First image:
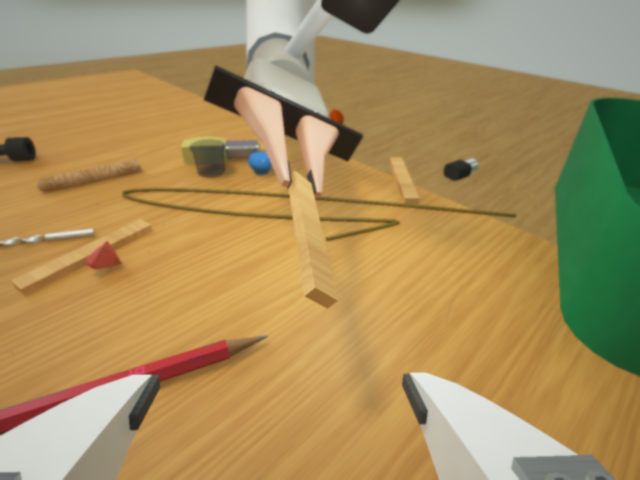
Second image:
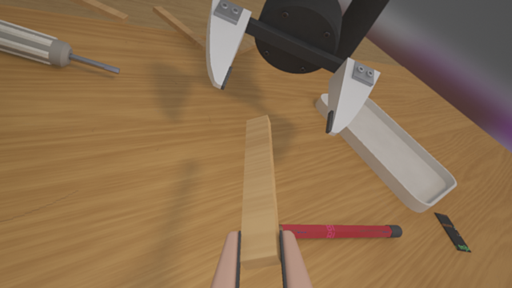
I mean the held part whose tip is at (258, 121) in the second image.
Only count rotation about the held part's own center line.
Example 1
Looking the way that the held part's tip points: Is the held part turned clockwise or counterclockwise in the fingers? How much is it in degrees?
Counterclockwise, 17 degrees
